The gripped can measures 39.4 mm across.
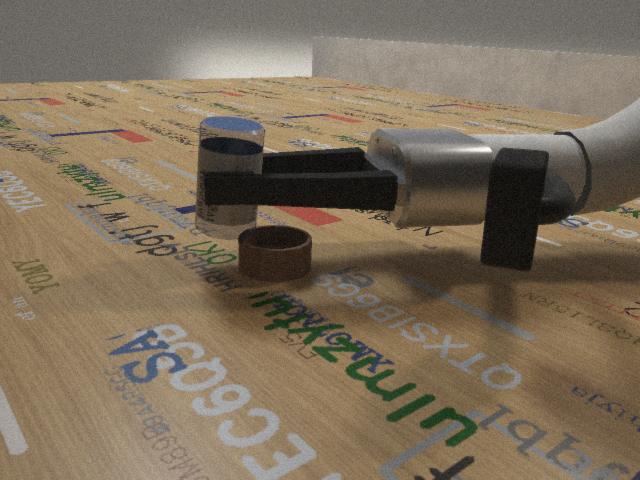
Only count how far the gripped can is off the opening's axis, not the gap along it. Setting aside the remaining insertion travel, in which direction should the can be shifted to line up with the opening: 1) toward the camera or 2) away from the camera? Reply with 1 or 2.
1
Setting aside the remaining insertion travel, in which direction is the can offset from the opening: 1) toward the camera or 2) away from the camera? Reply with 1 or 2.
2
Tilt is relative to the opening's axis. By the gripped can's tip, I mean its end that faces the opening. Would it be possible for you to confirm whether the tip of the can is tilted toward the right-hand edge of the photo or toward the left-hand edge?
It is tilted toward the left-hand edge.
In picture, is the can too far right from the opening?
No
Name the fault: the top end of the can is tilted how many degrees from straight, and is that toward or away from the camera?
4 degrees toward the camera
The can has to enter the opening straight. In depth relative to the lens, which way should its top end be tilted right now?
Away from the lens
